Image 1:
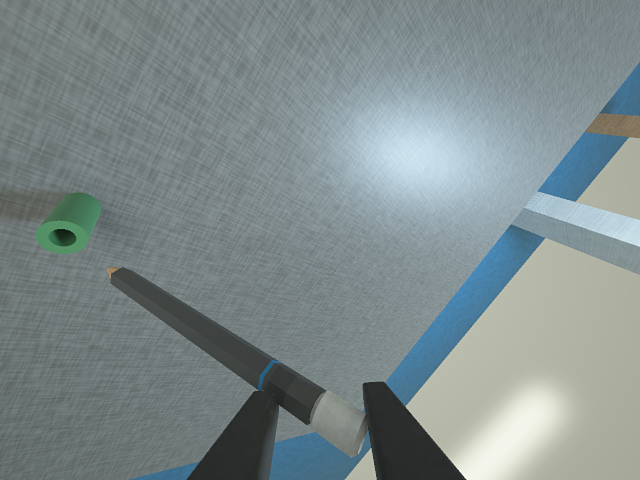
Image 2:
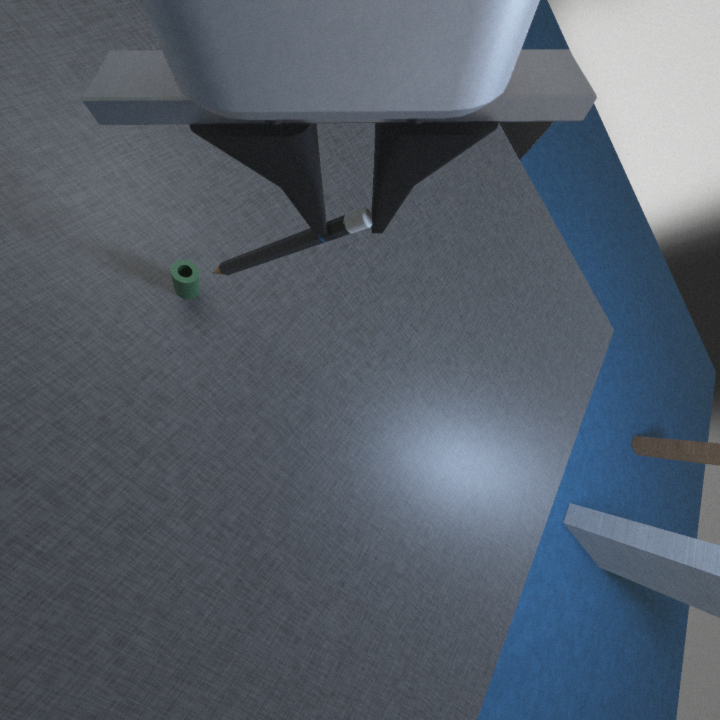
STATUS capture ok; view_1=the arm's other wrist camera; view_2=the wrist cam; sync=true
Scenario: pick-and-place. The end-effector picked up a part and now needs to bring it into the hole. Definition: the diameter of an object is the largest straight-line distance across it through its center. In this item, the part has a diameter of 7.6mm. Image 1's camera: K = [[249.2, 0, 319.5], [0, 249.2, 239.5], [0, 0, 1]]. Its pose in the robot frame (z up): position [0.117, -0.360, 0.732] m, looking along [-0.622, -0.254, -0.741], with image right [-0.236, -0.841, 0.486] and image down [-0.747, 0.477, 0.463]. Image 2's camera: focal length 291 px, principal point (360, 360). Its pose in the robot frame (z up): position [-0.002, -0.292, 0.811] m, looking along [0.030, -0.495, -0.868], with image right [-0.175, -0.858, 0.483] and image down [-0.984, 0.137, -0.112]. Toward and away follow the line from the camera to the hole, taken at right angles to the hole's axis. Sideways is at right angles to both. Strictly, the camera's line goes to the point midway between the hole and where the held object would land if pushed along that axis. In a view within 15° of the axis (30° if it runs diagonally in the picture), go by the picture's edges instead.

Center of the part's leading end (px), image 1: (107, 267)
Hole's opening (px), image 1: (62, 237)
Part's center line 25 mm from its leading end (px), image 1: (141, 289)
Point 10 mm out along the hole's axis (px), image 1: (55, 249)
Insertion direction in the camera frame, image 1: [-0.49, -0.46, 0.74]
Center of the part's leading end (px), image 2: (212, 273)
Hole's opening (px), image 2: (185, 271)
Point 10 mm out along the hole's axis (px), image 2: (184, 264)
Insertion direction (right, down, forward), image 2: [-0.48, 0.11, 0.87]
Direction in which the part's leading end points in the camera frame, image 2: [-0.85, 0.06, 0.52]
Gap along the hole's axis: 23 mm
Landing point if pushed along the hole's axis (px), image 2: (211, 286)
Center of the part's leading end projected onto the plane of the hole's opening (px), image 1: (114, 239)

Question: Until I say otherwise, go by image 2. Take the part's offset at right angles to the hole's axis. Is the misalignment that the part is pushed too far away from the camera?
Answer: No

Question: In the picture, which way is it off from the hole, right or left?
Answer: right

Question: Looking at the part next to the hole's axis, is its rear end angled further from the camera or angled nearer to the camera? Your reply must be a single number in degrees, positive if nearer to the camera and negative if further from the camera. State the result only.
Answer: 2.7

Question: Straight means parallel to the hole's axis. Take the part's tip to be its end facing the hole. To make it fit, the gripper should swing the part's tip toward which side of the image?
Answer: Right

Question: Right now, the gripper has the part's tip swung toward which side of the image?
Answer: Left

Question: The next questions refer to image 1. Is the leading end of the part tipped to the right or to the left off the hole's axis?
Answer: Left

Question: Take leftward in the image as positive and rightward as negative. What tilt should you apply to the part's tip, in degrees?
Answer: -22.2°
